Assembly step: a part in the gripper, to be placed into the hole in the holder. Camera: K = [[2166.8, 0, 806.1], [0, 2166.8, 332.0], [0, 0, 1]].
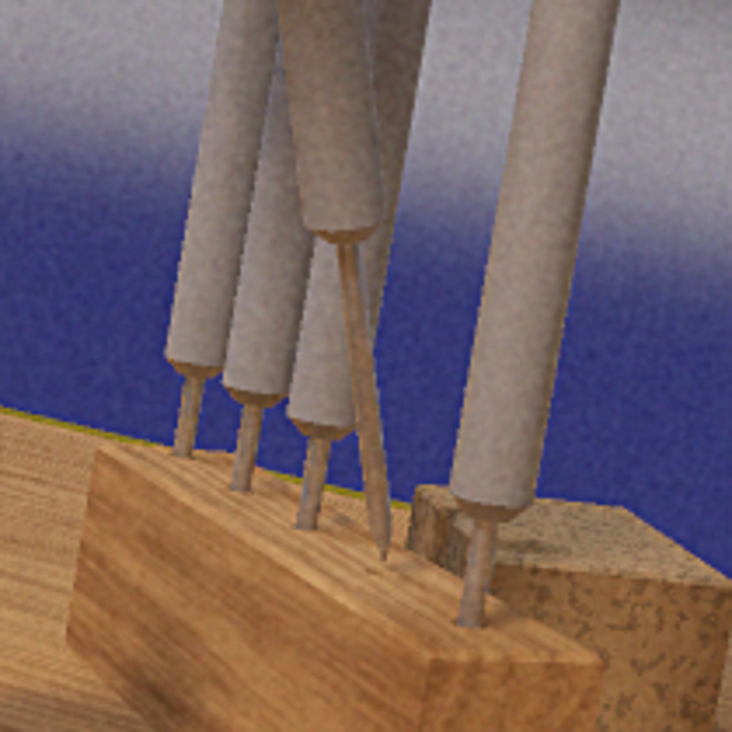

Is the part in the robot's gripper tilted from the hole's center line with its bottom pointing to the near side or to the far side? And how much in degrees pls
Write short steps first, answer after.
If it were straight, the part would be seen about 79° from end-on
It's seen about 67° from end-on
Its tail end leans 79 - 67 = 12° to the near side, so its bottom points to the far side
Answer: far side, 12 deg
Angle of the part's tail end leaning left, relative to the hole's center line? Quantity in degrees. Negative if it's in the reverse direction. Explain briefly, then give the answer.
Bottom at (384, 561)
50 mm back along its center line: (332, 102)
If it were straight, that would be at (463, 100)
The difference has a component of 125.5 px left
At about 9.9 px/mm, that's 125.5 / 9.9 = 12.7 mm
Its tail end leans asin(12.7 / 50) = 15° that way, so its bottom points right
Answer: +15
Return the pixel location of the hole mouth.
(381, 572)
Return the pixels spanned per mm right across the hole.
9.5
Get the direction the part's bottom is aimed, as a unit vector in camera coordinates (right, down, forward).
[0.05, 0.95, 0.31]
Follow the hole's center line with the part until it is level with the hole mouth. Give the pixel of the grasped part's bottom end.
(382, 573)
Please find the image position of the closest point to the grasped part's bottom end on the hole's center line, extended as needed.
(383, 560)
